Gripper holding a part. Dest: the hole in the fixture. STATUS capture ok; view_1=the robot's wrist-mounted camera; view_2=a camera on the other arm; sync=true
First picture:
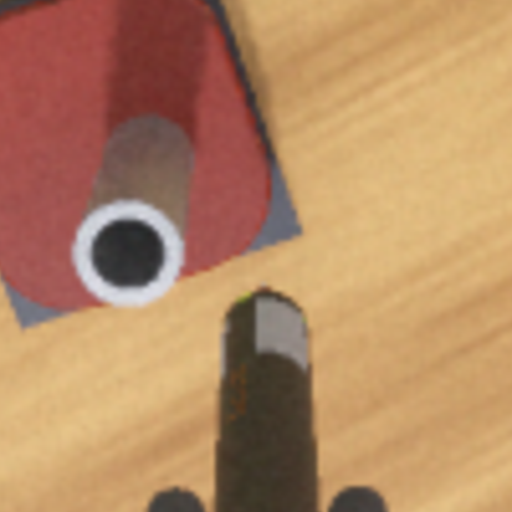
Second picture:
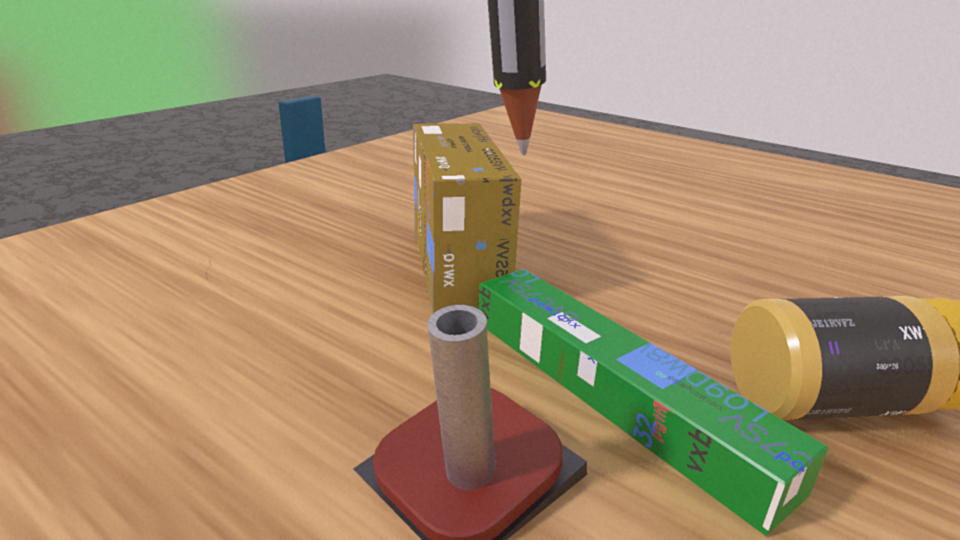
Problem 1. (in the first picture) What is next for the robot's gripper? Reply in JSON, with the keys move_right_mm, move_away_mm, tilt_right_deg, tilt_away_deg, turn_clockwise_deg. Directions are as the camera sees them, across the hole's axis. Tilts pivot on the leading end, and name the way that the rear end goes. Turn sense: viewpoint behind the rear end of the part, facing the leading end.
{"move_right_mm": -15.2, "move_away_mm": 10.7, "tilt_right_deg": 0, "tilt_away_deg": -2, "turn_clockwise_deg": 0}
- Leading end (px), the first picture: (264, 288)
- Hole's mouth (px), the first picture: (128, 254)
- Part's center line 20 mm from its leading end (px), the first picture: (265, 362)
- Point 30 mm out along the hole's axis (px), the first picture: (110, 333)
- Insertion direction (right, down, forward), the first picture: [-0.01, -0.25, 0.97]
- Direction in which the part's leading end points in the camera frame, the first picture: [-0.01, -0.29, 0.96]
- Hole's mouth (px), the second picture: (456, 322)
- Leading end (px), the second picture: (523, 154)
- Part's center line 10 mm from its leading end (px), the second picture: (520, 94)
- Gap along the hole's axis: 42 mm
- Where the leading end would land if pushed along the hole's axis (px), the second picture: (527, 352)
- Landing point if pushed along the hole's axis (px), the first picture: (263, 182)
